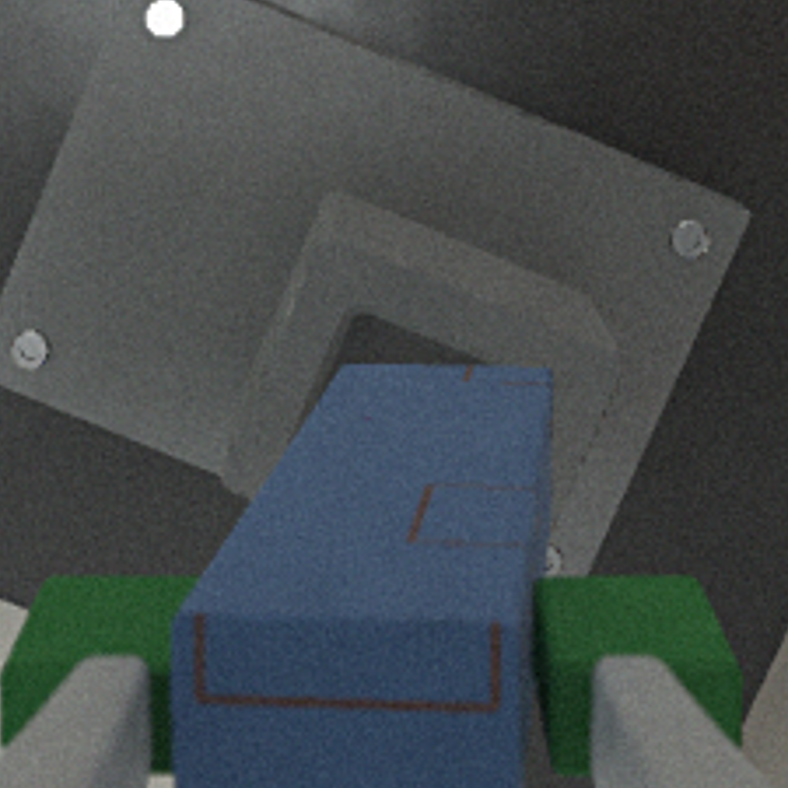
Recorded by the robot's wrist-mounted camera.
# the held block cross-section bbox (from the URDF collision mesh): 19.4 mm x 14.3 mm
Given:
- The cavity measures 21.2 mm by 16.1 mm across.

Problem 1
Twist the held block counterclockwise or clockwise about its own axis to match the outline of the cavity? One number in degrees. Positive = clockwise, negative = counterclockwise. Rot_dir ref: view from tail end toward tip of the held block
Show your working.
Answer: Across its tip, its midline runs from [340, 439] to [552, 444]
Matched to the cavity, that would run from [349, 399] to [543, 485]
So it's rolled about 23° counterclockwise
=> 23

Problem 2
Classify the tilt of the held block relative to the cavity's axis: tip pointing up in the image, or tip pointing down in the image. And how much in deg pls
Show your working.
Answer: Tip at [446, 442]
50 mm back along its center line: [398, 580]
If it were straight, that would be at [468, 605]
The difference has a component of 23.4 px up in the image
At about 13.64 px/mm, that's 23.4 / 13.64 = 1.7 mm
Its tail end leans asin(1.7 / 50) = 2° that way, so its tip points down in the image
=> Down, 2°

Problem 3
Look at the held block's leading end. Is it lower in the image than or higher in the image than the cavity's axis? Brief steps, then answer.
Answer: Tip at [446, 442], cavity at [421, 421]
Gap along the axis ≈ 23.7 mm
Pushed straight in, it lands at [438, 388]
Its miss has a component of 33.4 px up in the image
Scale that way ≈ 9.63 px/mm
Offset = 33.4 / 9.63 = 3.5 mm
=> Higher

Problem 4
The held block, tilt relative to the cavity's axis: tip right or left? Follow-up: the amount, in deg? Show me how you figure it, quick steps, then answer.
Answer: Tip at [446, 442]
50 mm back along its center line: [398, 580]
If it were straight, that would be at [468, 605]
The difference has a component of 69.3 px left
At about 14.15 px/mm, that's 69.3 / 14.15 = 4.9 mm
Its tail end leans asin(4.9 / 50) = 6° that way, so its tip points right
=> Right, 6°
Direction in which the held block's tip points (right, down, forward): [0.10, -0.14, 0.99]
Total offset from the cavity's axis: 3.9 mm
